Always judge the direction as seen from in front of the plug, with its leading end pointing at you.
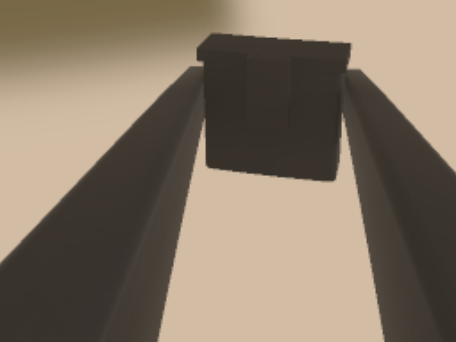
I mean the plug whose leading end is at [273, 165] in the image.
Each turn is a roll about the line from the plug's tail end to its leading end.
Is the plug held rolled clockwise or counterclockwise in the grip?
counterclockwise

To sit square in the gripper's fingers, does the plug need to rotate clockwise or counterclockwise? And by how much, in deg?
clockwise, 11.2°
